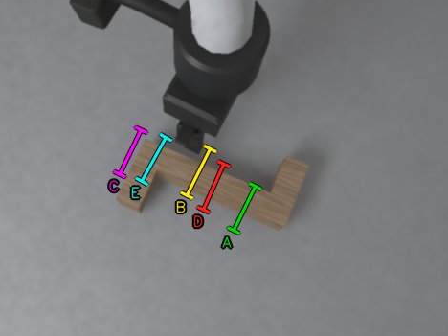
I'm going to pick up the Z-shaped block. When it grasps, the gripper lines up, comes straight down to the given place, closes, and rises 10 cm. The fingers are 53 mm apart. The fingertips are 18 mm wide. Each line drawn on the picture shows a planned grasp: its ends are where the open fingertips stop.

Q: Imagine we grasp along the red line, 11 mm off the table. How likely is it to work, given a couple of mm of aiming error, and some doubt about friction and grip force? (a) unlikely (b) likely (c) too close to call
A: b
